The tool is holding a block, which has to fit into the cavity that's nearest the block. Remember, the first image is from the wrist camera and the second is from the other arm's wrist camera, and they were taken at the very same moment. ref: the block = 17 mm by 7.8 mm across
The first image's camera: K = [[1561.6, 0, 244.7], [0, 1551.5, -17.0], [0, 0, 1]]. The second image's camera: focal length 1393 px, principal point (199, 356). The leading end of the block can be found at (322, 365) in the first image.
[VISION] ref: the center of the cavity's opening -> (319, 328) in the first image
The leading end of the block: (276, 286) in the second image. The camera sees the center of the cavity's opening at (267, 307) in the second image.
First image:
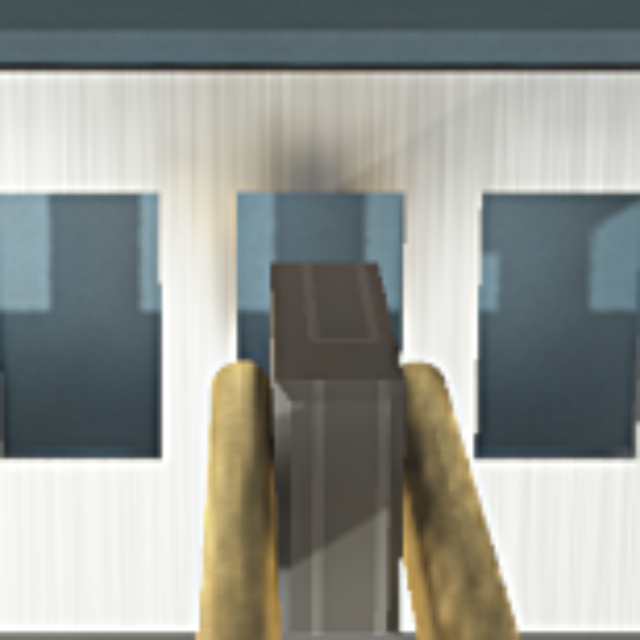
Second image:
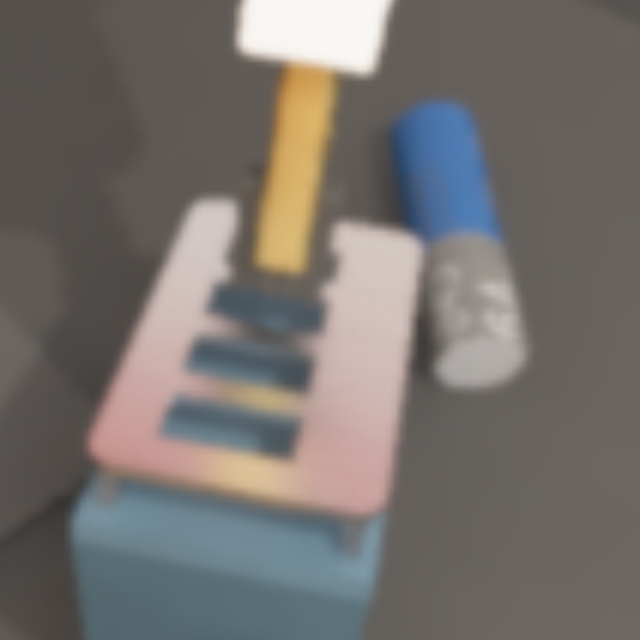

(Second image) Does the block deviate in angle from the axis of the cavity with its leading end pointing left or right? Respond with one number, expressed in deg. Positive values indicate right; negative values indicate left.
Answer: 0
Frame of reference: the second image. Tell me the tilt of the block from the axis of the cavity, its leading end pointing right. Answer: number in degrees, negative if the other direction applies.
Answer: 0
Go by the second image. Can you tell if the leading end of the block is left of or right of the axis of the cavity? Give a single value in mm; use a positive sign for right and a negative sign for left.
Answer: 1
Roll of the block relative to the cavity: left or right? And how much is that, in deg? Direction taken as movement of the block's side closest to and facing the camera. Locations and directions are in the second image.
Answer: 0°
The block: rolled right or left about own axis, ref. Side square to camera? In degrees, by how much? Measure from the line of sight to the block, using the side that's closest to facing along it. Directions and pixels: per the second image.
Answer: Unclear from this view: probably between 11° left and 18° right. A closer look or another angle would help.
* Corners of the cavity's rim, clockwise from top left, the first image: (236, 192), (405, 192), (400, 460), (236, 460)
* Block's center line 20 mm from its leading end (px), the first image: (338, 503)
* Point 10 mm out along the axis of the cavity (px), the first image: (326, 384)
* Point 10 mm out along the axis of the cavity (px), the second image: (274, 259)
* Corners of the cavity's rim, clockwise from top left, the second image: (215, 278), (331, 300), (323, 337), (201, 314)
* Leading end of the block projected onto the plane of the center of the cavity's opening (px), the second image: (273, 308)
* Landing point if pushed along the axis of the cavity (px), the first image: (319, 340)
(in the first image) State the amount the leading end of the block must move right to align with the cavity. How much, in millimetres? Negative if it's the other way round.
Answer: 0
